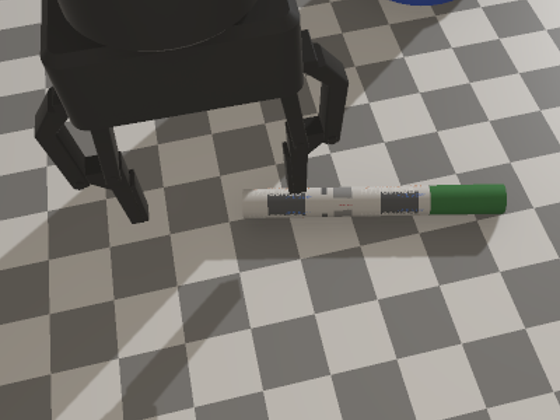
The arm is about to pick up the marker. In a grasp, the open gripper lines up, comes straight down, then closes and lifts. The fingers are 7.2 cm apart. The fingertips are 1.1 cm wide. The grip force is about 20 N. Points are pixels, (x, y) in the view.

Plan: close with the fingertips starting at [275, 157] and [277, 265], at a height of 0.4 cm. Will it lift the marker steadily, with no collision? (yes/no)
yes
